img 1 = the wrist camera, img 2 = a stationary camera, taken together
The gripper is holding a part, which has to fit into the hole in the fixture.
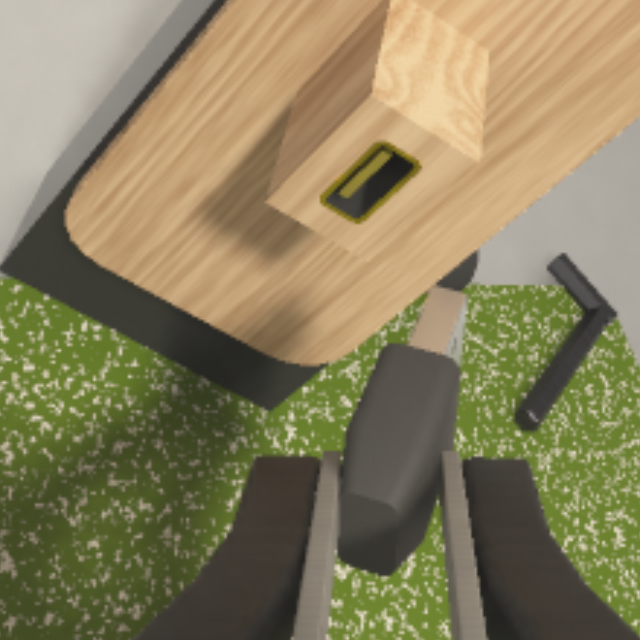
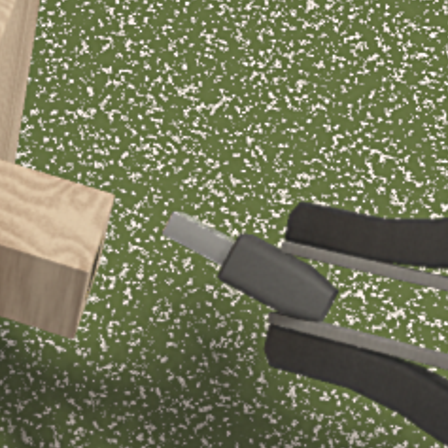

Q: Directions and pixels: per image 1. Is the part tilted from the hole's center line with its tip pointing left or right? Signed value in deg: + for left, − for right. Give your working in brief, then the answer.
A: Tip at (446, 326)
30 mm back along its center line: (367, 533)
If it were straight, that would be at (421, 570)
The difference has a component of 59.1 px left
At about 10.11 px/mm, that's 59.1 / 10.11 = 5.8 mm
Its tail end leans asin(5.8 / 30) = 11° that way, so its tip points right
So: -11
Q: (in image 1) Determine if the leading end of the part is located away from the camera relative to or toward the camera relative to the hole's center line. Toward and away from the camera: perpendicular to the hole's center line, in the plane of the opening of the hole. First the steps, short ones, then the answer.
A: Image 1: tip at (446, 326), hole at (369, 183)
Image 2: tip at (172, 223), hole at (94, 268)
Let g be the gap along the axis, d the offset away from image 1's camera, and s the offset to the right in image 1
s ≈ 11.7 mm
In image 1 it looks 15.0 mm out along the axis: 0.71 g + 0.7 d - 0.04 s = 15.0
In image 2 it looks 10.7 mm out along the axis: 1.0 g + 0.05 d = 10.7
Solving: g = 10.1 mm, d = 11.8 mm
So: away
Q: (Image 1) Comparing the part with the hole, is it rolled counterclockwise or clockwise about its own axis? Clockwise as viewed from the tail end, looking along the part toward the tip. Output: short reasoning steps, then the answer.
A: Across its tip, its midline runs from (428, 321) to (464, 330)
Matched to the hole, that would run from (432, 314) to (460, 337)
So it's rolled about 35° counterclockwise
So: counterclockwise
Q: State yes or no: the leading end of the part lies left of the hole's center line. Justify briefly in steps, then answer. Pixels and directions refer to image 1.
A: Tip at (446, 326), hole at (369, 183)
Gap along the axis ≈ 10.2 mm
Pushed straight in, it lands at (452, 261)
Its miss has a component of 93.6 px right
Scale that way ≈ 7.99 px/mm
Offset = 93.6 / 7.99 = 11.7 mm
So: no
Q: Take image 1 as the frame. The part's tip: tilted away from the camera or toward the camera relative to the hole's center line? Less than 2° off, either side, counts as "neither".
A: away
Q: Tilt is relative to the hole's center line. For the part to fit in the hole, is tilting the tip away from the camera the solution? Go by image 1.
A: No
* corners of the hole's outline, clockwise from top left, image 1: (323, 200), (382, 143), (417, 165), (357, 220)
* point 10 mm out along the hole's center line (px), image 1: (357, 244)
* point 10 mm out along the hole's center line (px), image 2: (150, 286)
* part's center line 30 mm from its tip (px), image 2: (327, 305)
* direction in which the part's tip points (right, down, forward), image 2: [-0.83, -0.45, 0.31]
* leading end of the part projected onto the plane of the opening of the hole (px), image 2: (116, 205)
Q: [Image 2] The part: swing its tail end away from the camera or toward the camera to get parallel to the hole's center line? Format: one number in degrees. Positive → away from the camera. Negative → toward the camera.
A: 7
